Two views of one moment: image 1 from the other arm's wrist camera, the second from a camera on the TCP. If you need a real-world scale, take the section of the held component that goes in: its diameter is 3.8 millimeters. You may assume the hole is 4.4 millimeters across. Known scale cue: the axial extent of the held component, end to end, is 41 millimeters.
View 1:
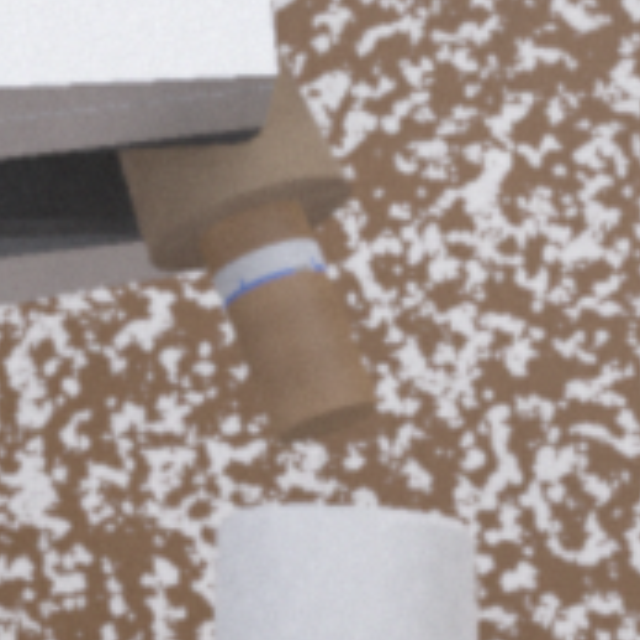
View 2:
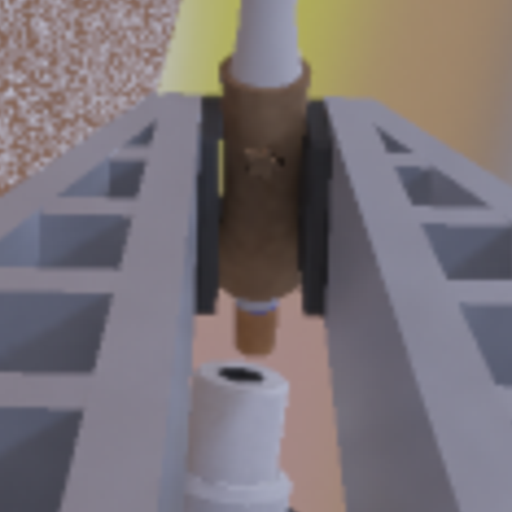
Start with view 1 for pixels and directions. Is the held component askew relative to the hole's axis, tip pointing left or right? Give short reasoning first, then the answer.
Tip at (327, 423)
10 mm back along its center line: (226, 165)
If it were straight, that would be at (330, 143)
The difference has a component of 104.4 px left
At about 28.36 px/mm, that's 104.4 / 28.36 = 3.7 mm
Its tail end leans asin(3.7 / 10) = 22° that way, so its tip points right
Answer: Right
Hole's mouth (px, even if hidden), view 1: (344, 520)
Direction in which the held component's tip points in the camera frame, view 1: [0.28, 0.88, -0.38]
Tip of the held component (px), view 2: (254, 344)
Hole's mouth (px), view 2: (241, 375)
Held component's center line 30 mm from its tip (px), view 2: (266, 49)
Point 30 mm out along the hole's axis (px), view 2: (287, 48)
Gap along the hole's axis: 3.2 mm
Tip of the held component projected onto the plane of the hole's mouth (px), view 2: (249, 378)
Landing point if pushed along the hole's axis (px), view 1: (326, 516)
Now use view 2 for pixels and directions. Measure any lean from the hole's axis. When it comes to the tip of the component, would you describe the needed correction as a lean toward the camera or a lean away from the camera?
Toward
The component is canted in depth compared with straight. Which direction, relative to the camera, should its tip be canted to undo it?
Toward the camera
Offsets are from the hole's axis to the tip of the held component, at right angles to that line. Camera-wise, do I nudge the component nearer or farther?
farther
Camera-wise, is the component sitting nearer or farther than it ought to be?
nearer
